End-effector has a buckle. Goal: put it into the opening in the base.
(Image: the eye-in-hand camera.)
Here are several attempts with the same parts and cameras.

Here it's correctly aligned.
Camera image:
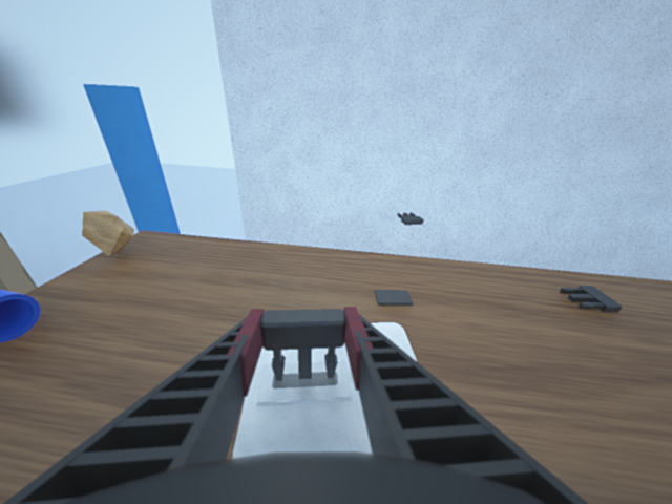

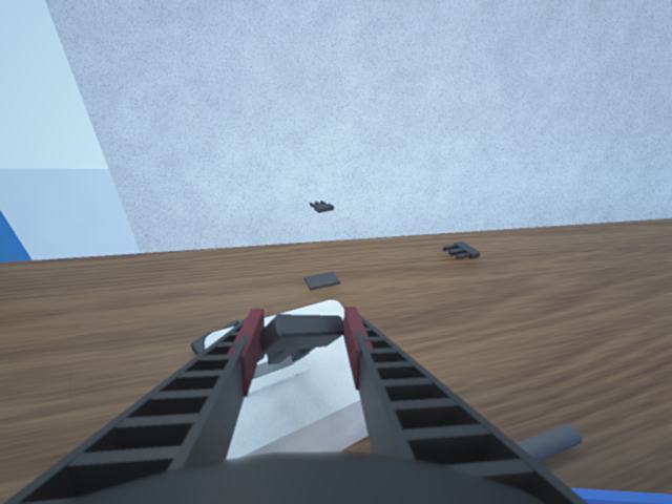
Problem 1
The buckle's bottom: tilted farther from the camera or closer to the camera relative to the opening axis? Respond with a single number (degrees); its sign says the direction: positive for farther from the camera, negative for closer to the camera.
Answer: 20.9
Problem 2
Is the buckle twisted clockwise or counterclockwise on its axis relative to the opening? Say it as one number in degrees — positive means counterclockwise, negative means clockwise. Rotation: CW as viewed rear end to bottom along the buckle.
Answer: -1.1
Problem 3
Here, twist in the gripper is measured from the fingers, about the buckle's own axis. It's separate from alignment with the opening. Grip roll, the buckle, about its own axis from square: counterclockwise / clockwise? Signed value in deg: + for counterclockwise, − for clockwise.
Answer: 15.9
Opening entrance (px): [265, 368]
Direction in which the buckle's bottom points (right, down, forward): [-0.59, 0.60, 0.54]

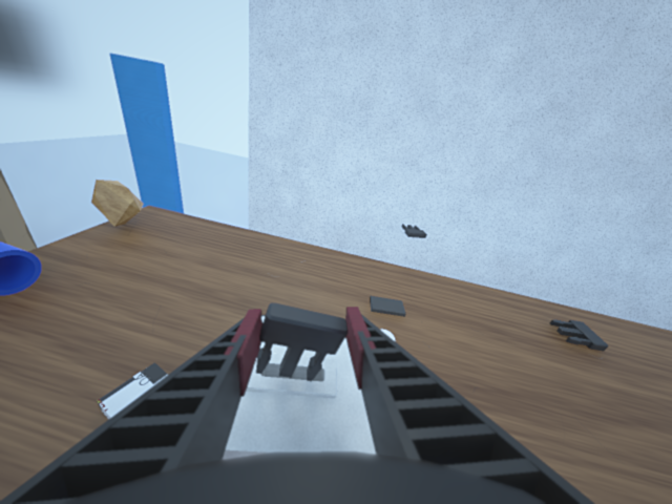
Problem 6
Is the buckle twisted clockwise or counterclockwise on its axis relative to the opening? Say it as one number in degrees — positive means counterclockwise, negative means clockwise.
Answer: 3.8
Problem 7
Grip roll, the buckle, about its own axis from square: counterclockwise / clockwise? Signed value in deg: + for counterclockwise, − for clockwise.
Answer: -0.3
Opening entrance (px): [293, 372]
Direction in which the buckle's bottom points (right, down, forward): [-0.36, 0.81, 0.47]

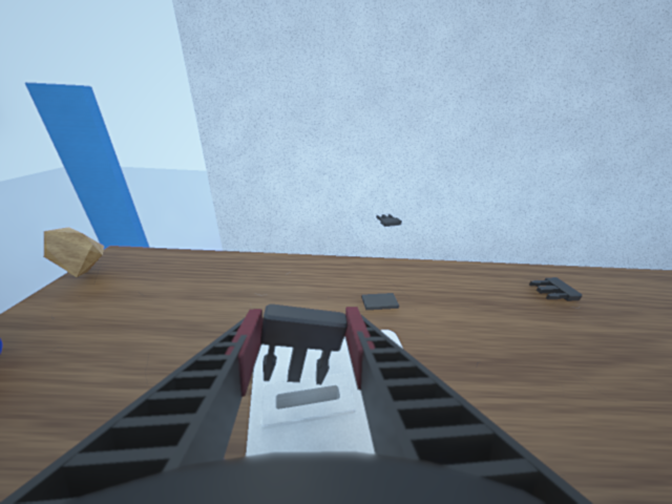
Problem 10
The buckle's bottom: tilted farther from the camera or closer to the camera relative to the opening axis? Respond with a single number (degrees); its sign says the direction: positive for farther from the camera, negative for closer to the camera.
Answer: -4.0
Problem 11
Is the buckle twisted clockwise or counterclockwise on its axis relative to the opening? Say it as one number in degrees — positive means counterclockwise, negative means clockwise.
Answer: -6.0
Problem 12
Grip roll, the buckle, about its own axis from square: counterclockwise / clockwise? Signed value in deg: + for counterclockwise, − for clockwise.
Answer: 0.4
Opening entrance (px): [308, 396]
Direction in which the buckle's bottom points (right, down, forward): [-0.22, 0.89, 0.40]

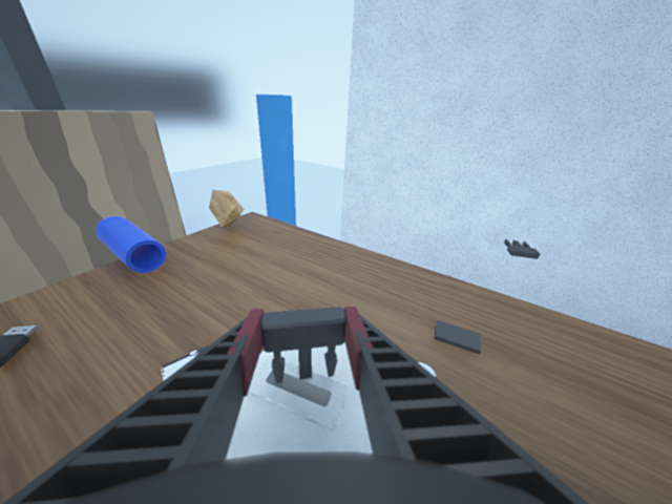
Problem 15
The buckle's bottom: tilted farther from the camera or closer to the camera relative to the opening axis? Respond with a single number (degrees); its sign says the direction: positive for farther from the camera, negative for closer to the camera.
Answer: 0.0
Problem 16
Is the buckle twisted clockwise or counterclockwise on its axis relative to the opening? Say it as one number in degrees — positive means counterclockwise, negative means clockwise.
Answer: 30.1
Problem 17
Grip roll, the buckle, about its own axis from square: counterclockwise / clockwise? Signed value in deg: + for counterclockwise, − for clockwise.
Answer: 4.3
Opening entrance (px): [298, 386]
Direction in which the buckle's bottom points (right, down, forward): [-0.05, 0.87, 0.50]

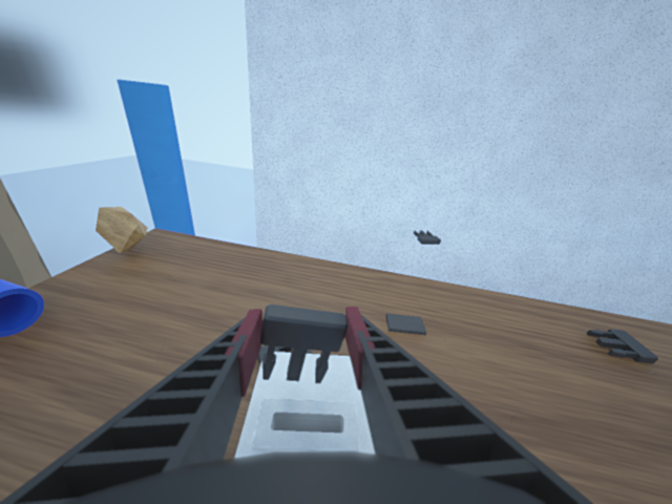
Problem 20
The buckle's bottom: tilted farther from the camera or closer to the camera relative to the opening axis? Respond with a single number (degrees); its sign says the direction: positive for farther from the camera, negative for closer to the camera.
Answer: -2.2
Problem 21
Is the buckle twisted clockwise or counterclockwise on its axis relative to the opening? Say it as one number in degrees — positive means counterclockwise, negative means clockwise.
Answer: 4.2
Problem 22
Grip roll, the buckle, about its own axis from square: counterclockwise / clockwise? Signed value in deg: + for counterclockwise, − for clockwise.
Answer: 0.3
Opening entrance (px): [308, 422]
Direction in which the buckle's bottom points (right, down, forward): [-0.24, 0.87, 0.43]

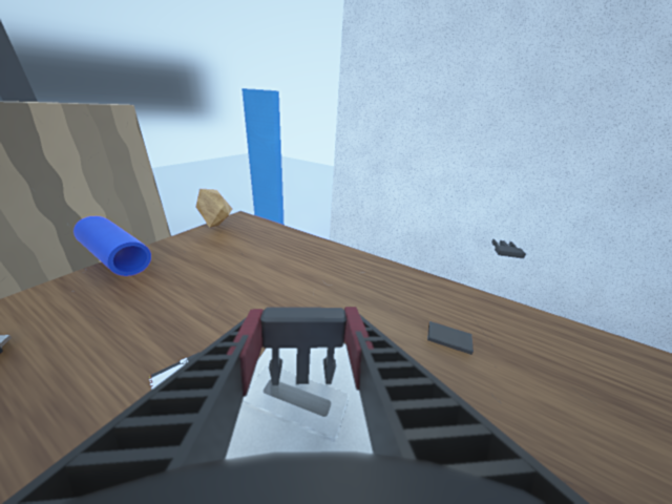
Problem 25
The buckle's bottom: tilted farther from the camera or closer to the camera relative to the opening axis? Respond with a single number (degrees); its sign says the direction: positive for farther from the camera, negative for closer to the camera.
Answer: -7.7
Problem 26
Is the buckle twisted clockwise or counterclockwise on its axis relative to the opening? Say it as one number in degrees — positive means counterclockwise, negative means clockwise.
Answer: 23.3
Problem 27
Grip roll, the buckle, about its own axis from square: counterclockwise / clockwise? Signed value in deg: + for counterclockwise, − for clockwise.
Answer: 0.2
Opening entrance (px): [296, 396]
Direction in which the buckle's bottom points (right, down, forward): [-0.08, 0.92, 0.38]
